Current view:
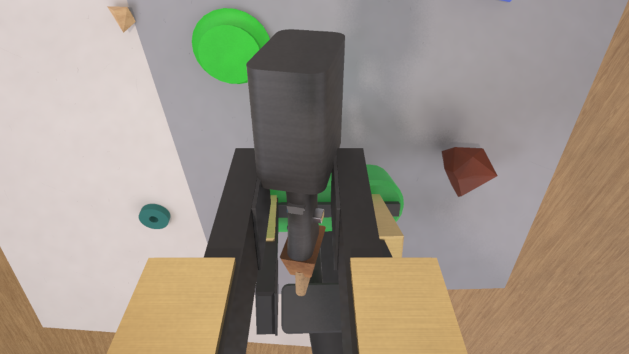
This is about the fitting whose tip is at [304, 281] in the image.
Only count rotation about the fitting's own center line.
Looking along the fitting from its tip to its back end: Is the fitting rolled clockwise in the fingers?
No

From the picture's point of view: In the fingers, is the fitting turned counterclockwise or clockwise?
Clockwise
